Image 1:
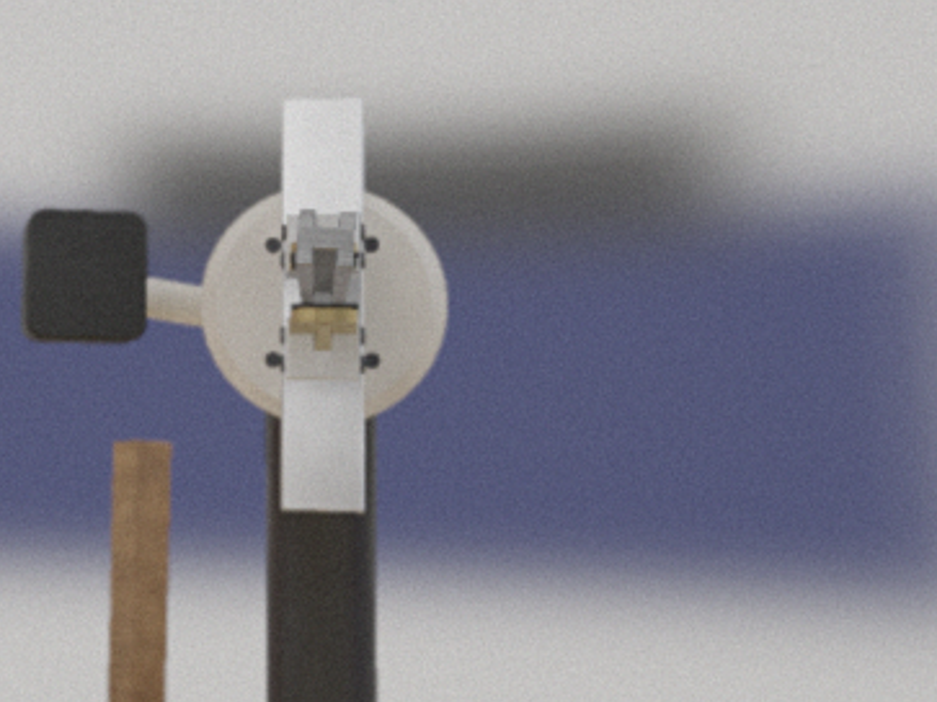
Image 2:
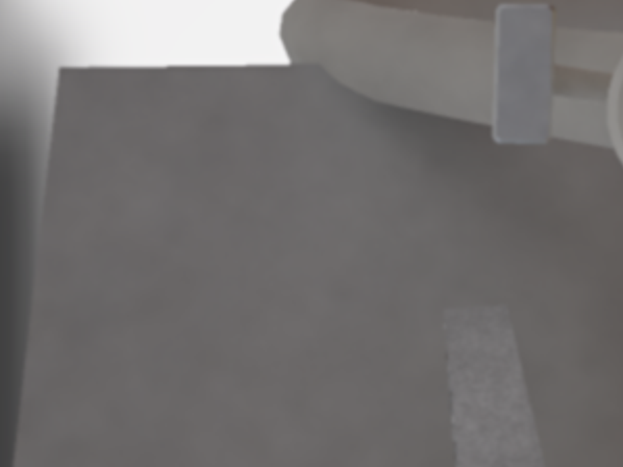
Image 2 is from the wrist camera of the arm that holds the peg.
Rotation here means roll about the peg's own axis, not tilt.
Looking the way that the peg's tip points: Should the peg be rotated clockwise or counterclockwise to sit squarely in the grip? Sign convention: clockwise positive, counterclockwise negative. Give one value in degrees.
+4

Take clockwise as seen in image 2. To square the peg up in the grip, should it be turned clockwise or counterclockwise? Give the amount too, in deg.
4° clockwise

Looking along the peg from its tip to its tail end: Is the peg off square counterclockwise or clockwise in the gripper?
Clockwise

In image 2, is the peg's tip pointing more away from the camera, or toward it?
Away
